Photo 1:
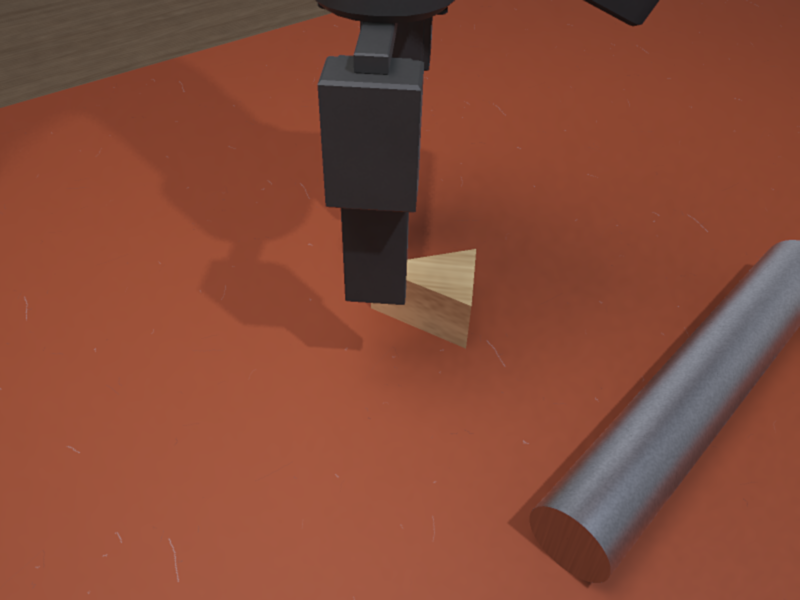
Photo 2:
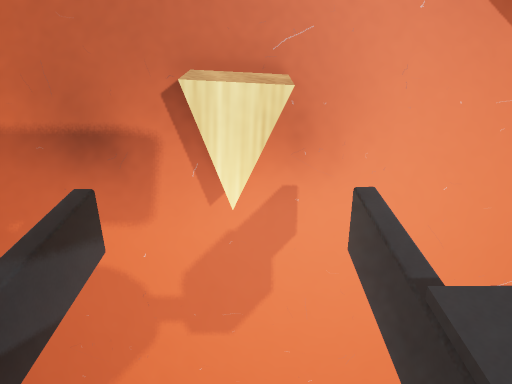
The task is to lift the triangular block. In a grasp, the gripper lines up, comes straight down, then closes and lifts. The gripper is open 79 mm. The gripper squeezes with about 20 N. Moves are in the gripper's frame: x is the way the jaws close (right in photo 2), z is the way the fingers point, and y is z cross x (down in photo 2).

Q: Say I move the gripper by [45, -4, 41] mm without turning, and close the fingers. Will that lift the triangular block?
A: No.

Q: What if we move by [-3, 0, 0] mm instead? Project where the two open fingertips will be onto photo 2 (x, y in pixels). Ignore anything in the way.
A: [91, 221] and [339, 219]

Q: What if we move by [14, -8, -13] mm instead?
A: [131, 215] and [413, 213]
